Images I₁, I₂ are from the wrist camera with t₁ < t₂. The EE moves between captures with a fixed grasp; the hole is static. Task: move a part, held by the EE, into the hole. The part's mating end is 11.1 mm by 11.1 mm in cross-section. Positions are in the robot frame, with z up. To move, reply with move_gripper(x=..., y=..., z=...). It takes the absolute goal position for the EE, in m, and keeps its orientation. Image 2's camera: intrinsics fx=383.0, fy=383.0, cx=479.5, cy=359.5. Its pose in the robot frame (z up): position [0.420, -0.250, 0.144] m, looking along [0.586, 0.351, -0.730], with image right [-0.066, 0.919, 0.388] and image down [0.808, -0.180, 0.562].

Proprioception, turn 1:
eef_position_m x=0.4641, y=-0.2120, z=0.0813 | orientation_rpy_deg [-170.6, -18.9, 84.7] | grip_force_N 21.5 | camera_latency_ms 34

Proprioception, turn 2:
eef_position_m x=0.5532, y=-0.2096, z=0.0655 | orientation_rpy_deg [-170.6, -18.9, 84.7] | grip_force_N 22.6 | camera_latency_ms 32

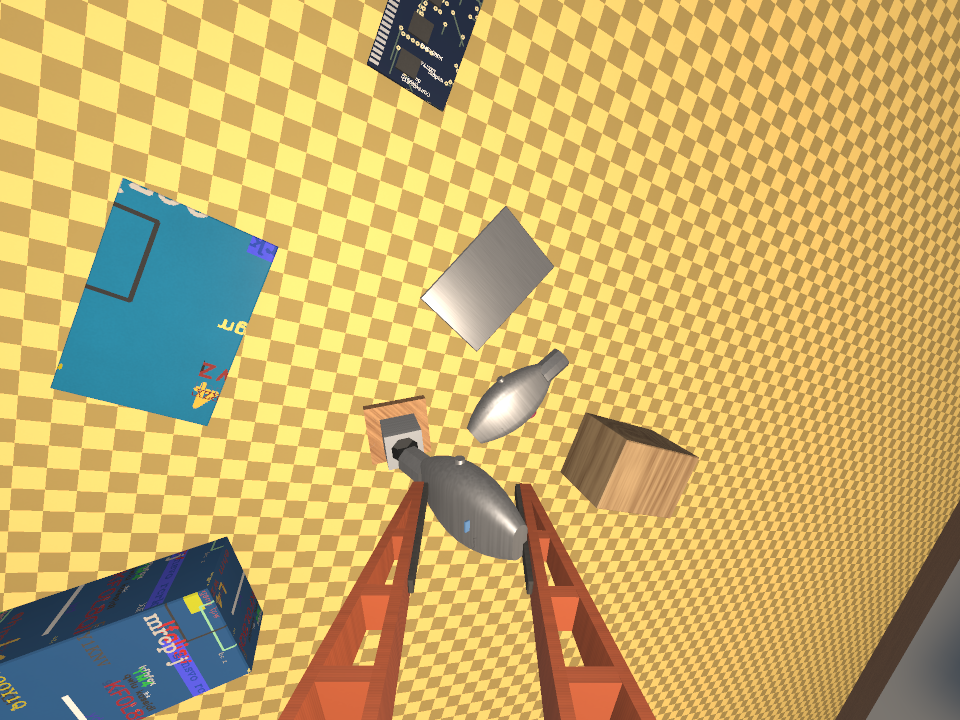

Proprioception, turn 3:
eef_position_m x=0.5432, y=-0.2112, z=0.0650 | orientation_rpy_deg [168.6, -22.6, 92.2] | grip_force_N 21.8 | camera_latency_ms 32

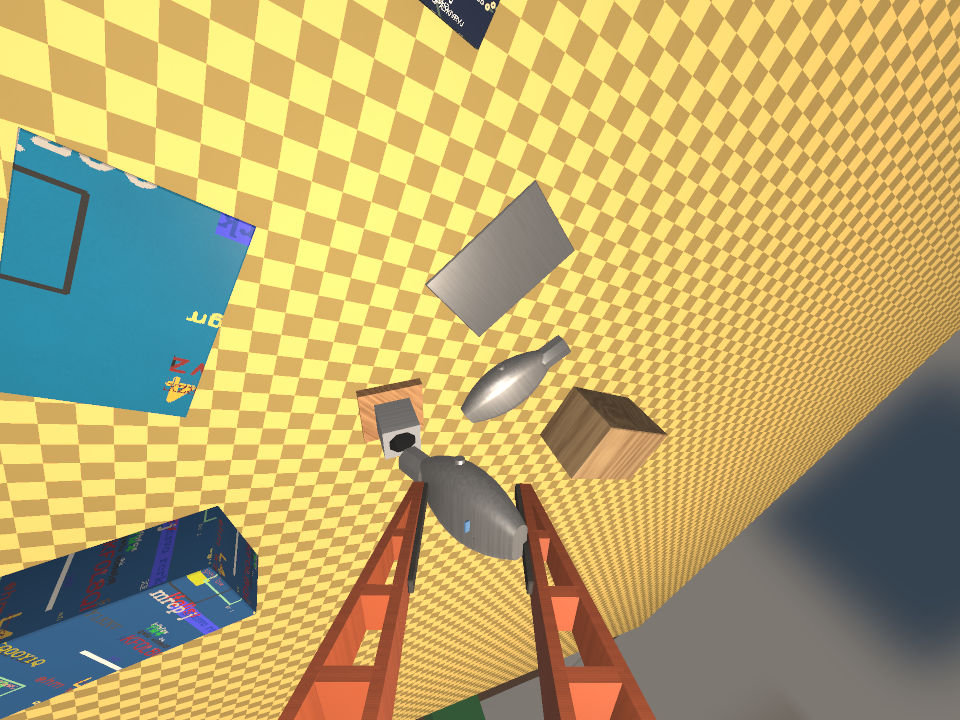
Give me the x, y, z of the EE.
x=0.5432, y=-0.2112, z=0.0650
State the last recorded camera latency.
32 ms
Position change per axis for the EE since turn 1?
x=0.0791, y=0.0008, z=-0.0163
